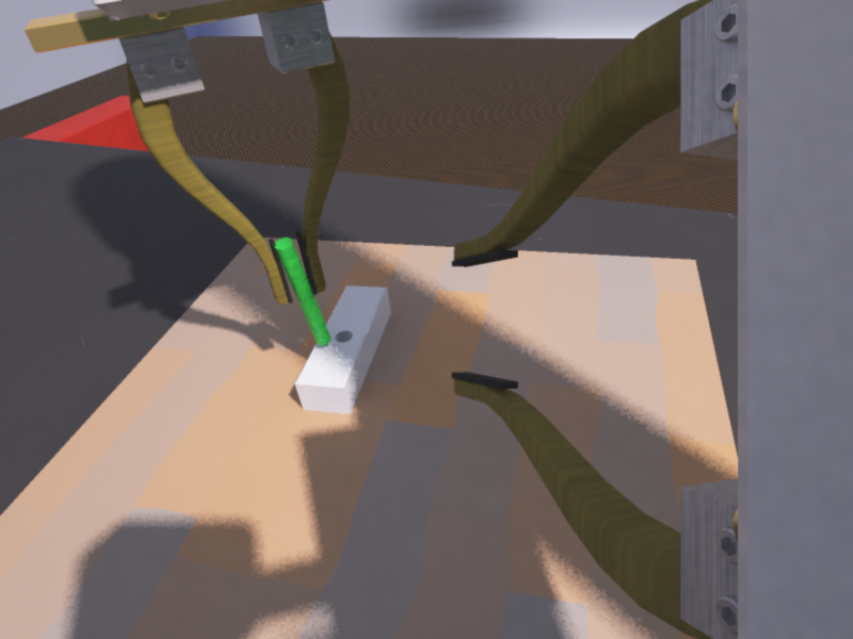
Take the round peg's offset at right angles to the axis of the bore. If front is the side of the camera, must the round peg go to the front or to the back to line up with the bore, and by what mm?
To the back, 3.6 mm.

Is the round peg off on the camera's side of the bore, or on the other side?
the camera's side

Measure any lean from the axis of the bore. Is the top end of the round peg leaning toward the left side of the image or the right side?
Left side

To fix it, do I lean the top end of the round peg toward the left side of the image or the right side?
Right side

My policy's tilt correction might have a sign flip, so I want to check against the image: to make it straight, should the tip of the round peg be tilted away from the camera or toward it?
The tip should be tilted toward the camera.

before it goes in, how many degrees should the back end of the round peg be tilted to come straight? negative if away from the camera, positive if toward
-7°

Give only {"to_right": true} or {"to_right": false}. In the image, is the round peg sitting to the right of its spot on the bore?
{"to_right": false}

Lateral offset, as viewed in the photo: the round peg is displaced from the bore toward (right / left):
Left
